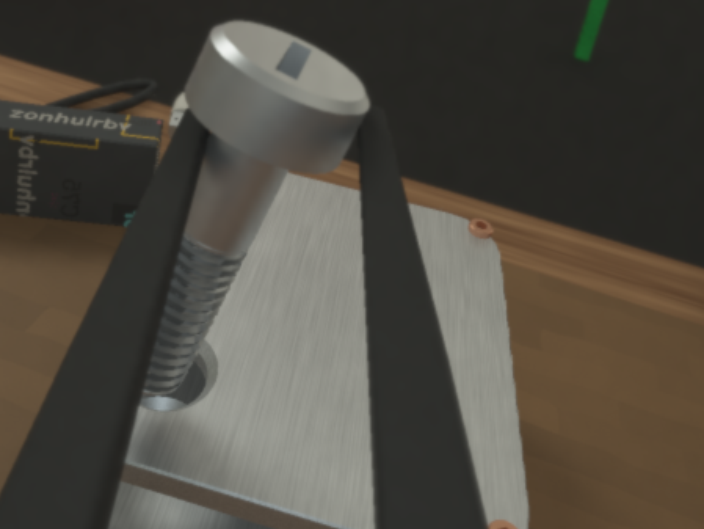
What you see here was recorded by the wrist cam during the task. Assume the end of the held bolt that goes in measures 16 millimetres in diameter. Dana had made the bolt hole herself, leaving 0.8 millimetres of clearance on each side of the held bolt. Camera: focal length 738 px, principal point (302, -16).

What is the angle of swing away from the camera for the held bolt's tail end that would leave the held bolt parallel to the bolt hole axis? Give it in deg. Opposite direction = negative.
-6

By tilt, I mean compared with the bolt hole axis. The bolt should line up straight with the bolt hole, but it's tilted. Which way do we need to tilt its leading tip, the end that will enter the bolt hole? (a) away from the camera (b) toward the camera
a

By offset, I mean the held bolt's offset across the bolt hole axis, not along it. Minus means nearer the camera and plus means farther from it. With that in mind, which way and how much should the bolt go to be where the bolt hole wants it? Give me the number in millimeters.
+9.7 mm

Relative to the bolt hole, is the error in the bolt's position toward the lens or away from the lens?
Toward the lens

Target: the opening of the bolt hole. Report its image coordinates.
(166, 366)

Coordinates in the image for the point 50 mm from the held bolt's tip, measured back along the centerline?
(254, 142)

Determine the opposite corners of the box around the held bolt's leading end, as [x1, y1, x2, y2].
[109, 334, 181, 395]

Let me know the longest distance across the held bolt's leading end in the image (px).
76 px

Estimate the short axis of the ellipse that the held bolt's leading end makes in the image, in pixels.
55 px

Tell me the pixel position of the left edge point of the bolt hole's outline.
(124, 363)

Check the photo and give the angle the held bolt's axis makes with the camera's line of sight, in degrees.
50°

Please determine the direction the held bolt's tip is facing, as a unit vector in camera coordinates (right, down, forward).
[-0.43, 0.89, 0.19]

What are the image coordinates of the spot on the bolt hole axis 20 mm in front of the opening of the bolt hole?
(177, 289)

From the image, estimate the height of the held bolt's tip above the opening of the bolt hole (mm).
10.7 mm

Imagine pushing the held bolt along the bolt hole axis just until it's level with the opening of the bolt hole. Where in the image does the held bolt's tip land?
(140, 405)
